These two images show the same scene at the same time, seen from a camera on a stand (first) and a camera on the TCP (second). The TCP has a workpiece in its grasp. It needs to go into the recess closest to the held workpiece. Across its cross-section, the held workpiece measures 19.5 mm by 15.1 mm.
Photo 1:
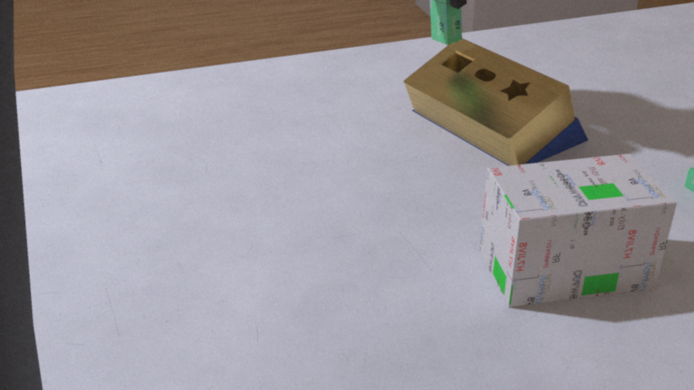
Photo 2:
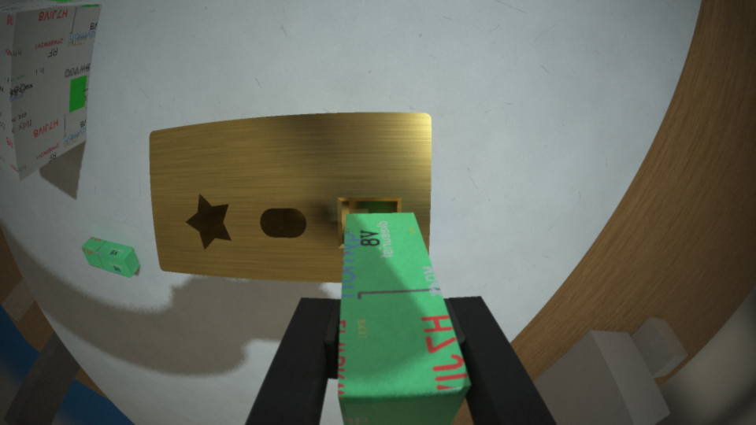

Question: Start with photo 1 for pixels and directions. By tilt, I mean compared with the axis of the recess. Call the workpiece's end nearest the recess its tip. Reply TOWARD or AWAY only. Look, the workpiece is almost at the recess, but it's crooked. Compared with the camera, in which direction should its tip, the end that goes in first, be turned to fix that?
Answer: AWAY
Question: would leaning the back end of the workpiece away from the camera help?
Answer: no
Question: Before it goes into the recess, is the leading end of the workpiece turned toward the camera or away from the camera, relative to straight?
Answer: toward
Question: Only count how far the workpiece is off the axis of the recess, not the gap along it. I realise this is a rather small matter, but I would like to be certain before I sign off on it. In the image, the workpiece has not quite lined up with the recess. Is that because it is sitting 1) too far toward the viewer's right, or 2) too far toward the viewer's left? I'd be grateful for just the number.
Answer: 2
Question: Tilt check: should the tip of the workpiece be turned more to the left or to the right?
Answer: right
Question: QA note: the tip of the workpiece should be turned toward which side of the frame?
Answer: Right
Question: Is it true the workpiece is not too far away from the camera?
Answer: No
